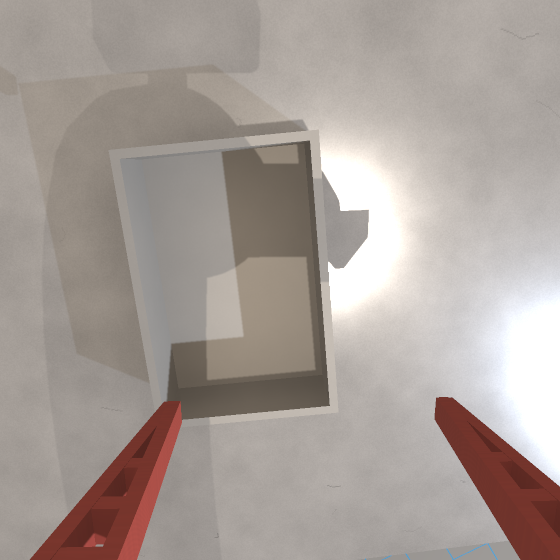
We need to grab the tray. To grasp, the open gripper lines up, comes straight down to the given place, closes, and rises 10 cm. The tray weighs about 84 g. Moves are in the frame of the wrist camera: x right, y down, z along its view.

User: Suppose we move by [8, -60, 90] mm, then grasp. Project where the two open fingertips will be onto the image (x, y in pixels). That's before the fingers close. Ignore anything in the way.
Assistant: [238, 231] and [389, 230]

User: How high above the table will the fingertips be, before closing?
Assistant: 20 mm

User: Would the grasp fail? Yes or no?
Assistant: No

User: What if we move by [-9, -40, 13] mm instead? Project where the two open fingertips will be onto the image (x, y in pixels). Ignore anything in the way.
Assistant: [160, 272] and [391, 269]

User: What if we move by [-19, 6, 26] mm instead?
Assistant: [141, 407] and [353, 404]

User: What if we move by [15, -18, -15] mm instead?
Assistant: [227, 355] and [514, 351]

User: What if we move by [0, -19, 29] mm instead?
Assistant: [199, 332] and [407, 330]
